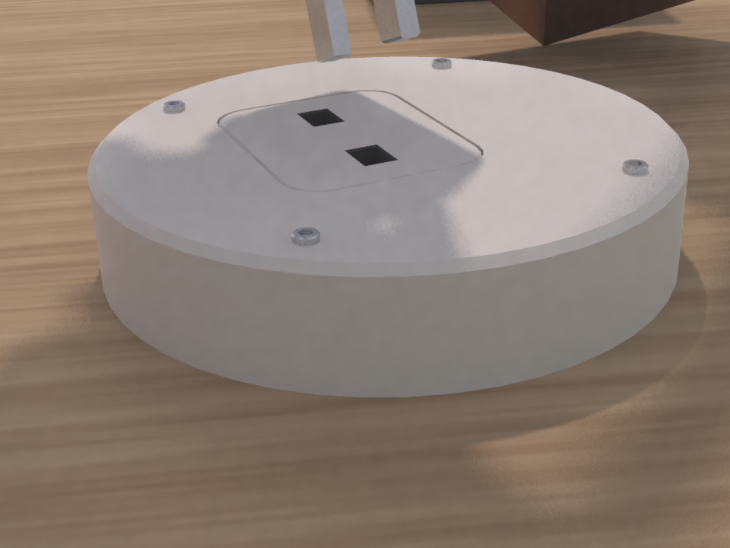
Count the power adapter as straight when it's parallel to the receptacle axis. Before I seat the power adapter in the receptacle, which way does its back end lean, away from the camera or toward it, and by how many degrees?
Away from the camera, by 20 degrees.
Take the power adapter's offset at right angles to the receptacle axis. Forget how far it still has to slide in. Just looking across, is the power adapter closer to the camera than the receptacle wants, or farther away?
farther away
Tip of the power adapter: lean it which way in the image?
Left
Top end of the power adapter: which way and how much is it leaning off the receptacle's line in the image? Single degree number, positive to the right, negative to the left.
-9°
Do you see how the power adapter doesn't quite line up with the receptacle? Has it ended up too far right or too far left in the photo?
It's ended up too far right.
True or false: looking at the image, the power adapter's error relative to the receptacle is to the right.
True
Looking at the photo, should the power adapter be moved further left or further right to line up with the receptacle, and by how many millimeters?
Further left, 4.4 mm
